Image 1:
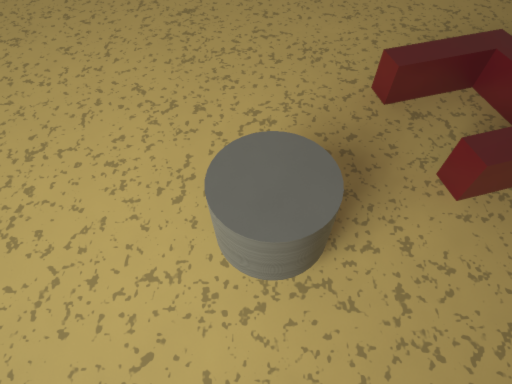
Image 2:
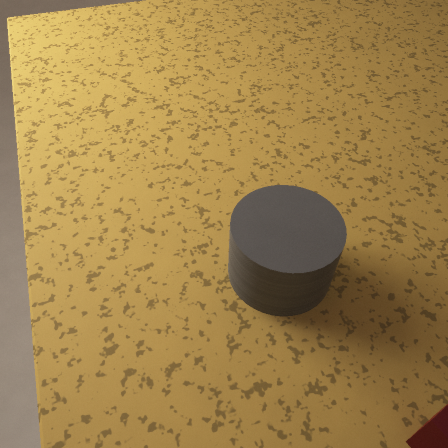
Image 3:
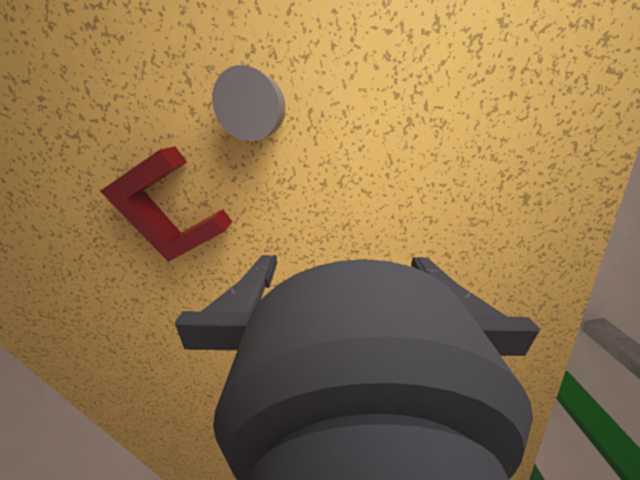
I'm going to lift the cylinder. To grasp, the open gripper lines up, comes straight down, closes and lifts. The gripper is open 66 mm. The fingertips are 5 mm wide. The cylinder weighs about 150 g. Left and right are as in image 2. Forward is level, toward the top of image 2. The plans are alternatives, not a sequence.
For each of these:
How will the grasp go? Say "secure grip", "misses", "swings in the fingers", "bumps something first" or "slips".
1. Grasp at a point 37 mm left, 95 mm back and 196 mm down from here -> slips
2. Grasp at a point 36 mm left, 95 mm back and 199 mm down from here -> slips
